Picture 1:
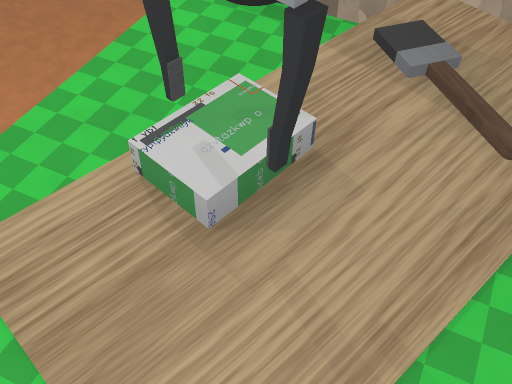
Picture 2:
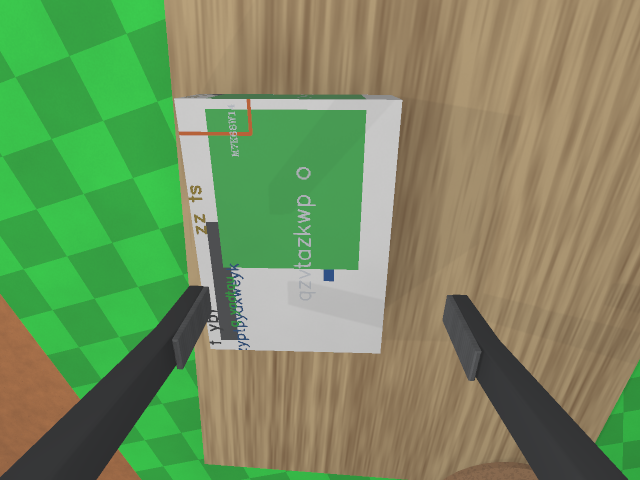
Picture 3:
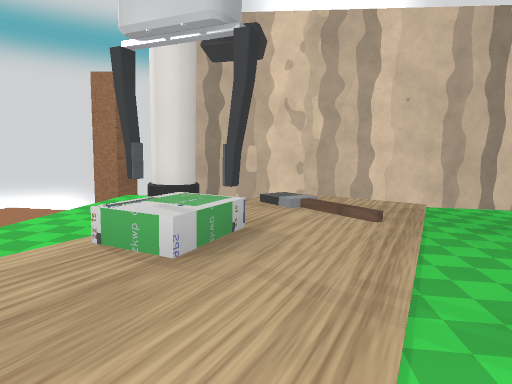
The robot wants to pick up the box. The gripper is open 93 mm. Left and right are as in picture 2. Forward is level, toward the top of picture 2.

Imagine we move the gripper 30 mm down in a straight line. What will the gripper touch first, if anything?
The box
